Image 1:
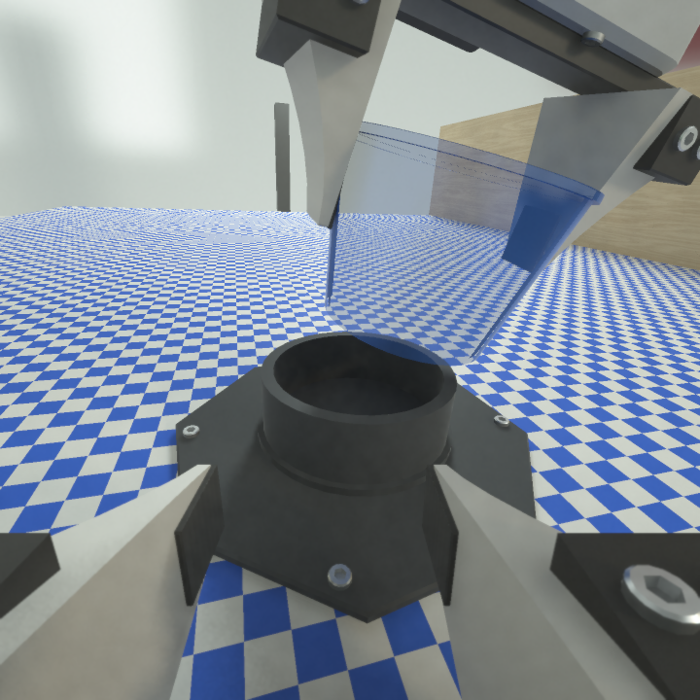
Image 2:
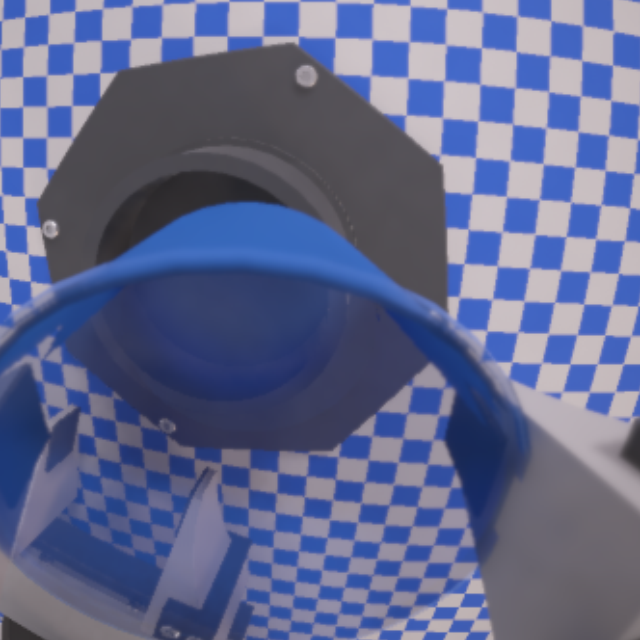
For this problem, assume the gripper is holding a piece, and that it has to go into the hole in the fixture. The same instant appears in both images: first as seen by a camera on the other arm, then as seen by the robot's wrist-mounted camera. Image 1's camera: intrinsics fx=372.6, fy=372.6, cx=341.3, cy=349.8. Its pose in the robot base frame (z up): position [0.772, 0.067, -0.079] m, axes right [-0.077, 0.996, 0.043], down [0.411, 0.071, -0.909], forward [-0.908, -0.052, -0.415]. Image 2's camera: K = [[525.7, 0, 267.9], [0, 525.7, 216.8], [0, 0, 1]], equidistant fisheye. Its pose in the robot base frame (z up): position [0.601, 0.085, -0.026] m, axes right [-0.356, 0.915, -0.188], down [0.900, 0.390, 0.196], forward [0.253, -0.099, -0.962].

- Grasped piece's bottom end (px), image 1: [402, 322]
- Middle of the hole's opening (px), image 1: [358, 367]
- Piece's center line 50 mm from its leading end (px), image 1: [459, 165]
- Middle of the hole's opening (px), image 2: [204, 294]
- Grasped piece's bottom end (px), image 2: [248, 331]
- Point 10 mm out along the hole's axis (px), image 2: [190, 309]
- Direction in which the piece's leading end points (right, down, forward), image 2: [0.00, -0.30, 0.95]
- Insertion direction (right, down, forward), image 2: [0.19, -0.20, 0.96]
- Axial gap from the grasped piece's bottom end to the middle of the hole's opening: 16 mm
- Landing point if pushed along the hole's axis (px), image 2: [263, 303]
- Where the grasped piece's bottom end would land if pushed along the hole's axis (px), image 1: [397, 364]

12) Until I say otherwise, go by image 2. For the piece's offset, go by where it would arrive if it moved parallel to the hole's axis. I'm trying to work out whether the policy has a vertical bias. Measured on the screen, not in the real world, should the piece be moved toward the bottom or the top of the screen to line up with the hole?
Top

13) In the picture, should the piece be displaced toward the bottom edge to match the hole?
No

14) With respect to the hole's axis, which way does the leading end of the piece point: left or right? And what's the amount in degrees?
Left, 11 degrees

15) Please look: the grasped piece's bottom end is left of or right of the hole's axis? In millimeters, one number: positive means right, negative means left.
15

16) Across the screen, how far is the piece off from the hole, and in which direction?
15 mm to the right

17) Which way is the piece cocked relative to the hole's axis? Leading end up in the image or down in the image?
Up

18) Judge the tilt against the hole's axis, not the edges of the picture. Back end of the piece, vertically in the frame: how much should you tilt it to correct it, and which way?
6°, up

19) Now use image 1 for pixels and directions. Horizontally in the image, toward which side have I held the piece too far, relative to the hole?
The right.

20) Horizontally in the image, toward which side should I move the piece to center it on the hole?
The left.
